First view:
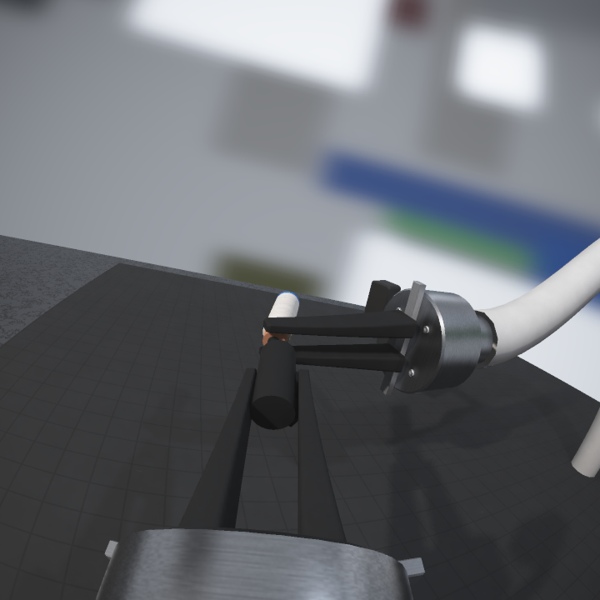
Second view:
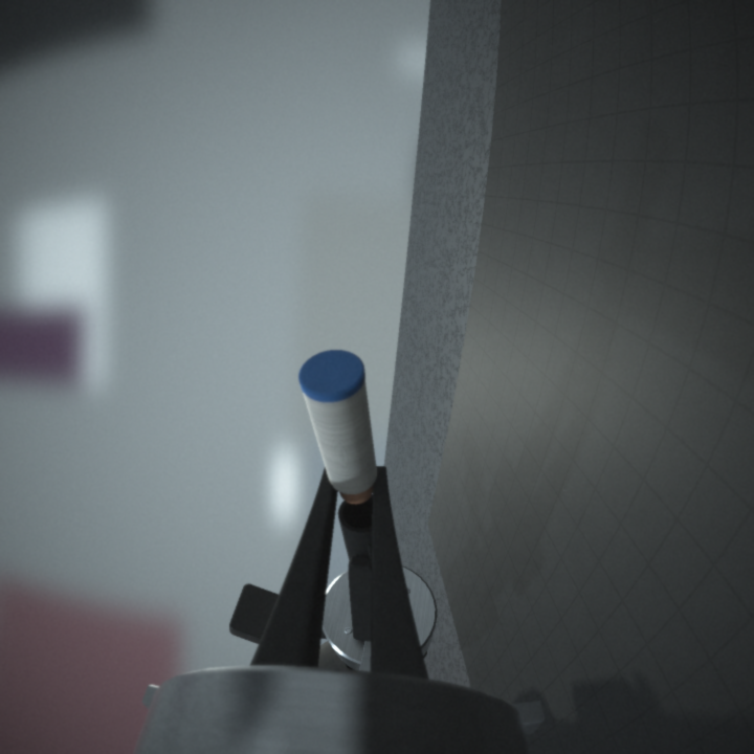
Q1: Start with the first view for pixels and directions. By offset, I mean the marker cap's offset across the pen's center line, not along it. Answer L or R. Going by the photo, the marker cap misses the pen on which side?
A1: R
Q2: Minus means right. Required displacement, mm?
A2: 5 mm
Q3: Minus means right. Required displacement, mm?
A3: 5 mm
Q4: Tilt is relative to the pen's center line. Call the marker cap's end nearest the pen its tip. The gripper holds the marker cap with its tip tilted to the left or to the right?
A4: The tip is tilted to the left.
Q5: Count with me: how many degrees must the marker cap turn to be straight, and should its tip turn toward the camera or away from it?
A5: 2 degrees, toward the camera.
